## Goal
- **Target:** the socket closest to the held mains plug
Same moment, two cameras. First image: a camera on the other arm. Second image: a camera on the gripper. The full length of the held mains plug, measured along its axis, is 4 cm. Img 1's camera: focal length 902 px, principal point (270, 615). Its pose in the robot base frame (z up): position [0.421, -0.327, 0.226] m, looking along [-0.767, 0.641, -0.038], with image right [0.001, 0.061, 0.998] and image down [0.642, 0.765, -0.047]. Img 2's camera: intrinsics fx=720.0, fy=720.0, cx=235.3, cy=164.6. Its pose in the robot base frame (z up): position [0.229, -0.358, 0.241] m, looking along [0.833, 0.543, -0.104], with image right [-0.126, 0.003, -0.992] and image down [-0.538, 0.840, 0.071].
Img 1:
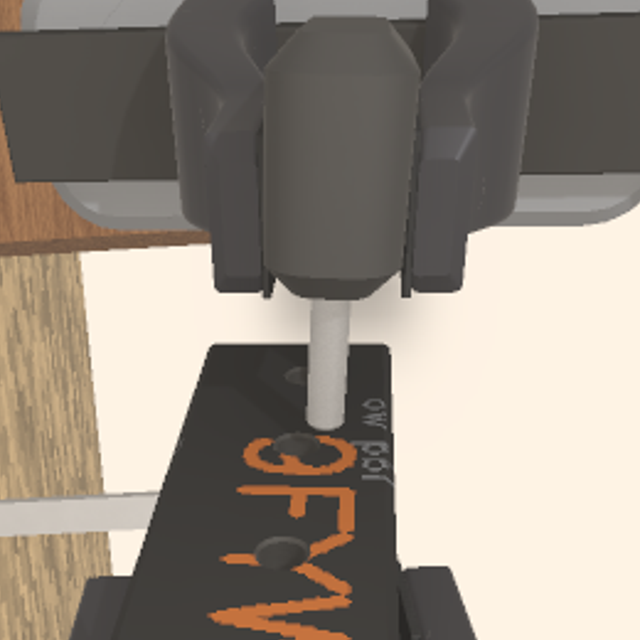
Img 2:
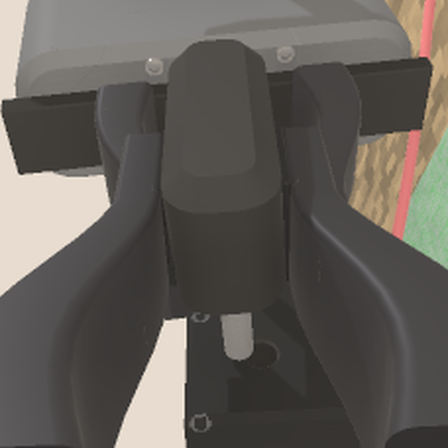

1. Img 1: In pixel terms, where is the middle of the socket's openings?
(301, 407)

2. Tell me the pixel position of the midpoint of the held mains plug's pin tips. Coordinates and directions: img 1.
(327, 394)

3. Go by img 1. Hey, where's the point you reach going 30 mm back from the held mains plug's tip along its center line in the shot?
(341, 130)

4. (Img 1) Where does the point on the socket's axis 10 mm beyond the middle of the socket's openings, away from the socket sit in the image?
(300, 332)

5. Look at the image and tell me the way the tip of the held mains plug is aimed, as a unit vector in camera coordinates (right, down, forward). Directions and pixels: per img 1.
[-0.01, 0.81, 0.59]

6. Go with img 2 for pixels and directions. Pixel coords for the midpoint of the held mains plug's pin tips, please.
(236, 303)

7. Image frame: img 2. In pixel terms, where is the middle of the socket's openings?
(257, 309)

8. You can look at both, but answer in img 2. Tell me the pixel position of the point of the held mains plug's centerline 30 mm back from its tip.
(222, 157)

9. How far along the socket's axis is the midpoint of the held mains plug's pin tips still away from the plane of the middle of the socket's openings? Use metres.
0.0018 m

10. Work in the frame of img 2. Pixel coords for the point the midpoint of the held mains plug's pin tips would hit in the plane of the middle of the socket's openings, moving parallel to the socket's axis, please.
(237, 311)

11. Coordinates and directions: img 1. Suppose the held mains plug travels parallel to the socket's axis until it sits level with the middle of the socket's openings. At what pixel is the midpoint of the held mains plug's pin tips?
(327, 407)

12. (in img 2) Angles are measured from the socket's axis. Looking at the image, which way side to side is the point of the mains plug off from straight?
Right

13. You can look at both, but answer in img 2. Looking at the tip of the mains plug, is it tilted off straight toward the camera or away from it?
Away

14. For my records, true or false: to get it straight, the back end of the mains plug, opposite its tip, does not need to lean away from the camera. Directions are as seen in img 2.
False

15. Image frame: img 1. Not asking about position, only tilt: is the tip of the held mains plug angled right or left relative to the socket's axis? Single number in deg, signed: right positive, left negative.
-3
